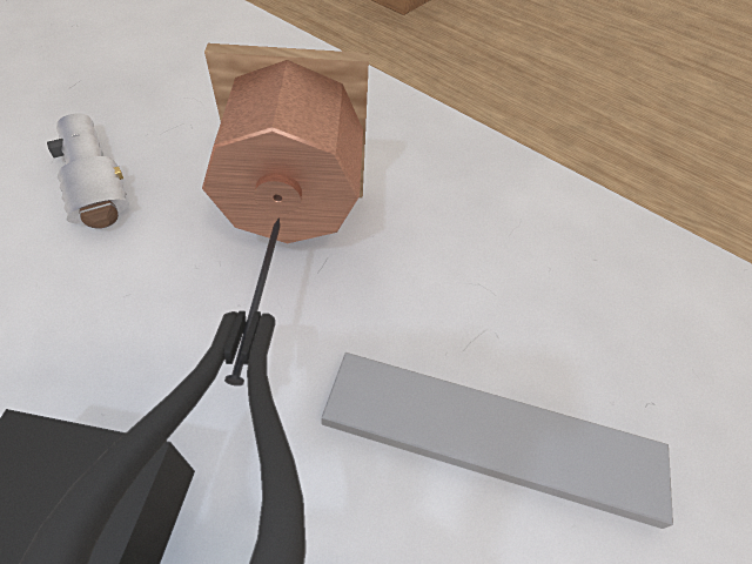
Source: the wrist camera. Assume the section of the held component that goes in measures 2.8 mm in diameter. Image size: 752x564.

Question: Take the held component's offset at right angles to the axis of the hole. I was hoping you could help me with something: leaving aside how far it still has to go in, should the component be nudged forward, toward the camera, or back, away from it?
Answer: forward
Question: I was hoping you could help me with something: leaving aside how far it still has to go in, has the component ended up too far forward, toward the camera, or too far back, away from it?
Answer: back
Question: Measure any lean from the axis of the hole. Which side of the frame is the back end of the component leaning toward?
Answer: Left
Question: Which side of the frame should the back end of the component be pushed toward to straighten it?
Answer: Right
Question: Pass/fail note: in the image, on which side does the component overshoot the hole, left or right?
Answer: Right
